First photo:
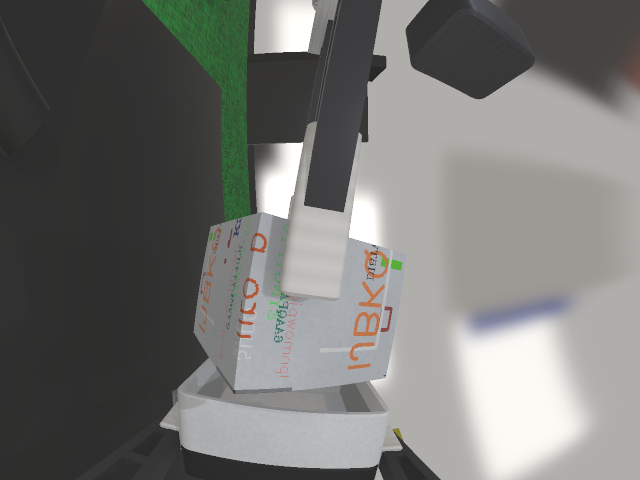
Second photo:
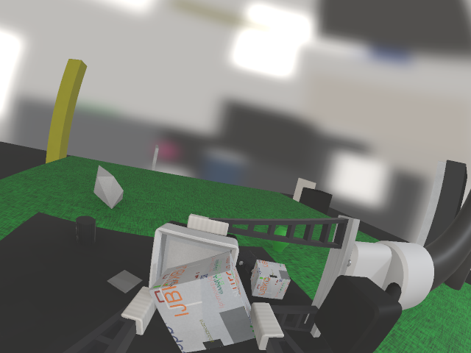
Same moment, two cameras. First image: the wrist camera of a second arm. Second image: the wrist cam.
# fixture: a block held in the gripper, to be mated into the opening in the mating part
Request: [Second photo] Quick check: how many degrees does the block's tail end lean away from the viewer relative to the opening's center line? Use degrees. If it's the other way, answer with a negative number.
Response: -3
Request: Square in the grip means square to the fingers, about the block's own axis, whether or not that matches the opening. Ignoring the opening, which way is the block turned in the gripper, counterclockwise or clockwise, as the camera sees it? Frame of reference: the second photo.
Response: It's turned counterclockwise in the gripper.
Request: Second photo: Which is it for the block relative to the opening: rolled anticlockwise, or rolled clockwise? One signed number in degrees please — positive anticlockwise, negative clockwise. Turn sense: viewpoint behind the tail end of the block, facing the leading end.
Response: +31
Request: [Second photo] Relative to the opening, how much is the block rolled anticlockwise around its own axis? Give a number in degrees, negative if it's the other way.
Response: +31
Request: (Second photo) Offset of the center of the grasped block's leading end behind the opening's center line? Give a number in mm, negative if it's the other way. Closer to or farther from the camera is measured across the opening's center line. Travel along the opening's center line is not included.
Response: +0.5
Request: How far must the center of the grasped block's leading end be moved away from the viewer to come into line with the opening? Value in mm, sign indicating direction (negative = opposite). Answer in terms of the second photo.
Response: -0.5
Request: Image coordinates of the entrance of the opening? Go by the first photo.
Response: (286, 372)
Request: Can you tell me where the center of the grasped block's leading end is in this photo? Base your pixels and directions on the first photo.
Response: (280, 358)
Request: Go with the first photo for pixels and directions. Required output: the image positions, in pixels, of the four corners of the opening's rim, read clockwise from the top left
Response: (232, 345), (344, 357), (374, 407), (193, 388)
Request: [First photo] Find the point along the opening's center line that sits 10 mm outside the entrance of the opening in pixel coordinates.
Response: (289, 337)
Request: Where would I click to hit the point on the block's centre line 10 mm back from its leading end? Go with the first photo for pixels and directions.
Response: (287, 315)
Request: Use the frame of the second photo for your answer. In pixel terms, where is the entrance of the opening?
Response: (189, 275)
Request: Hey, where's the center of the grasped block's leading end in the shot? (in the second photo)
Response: (209, 289)
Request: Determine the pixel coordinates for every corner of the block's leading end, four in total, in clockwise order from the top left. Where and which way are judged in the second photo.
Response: (167, 268), (229, 251), (250, 306), (191, 321)
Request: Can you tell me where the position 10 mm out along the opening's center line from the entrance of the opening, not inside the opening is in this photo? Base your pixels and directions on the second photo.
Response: (186, 283)
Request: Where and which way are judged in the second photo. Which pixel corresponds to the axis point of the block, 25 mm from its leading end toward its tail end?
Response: (204, 315)
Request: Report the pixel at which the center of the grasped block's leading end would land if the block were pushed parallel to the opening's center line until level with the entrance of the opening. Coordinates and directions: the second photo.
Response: (210, 282)
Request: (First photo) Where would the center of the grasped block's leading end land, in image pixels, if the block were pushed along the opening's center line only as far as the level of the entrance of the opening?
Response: (277, 388)
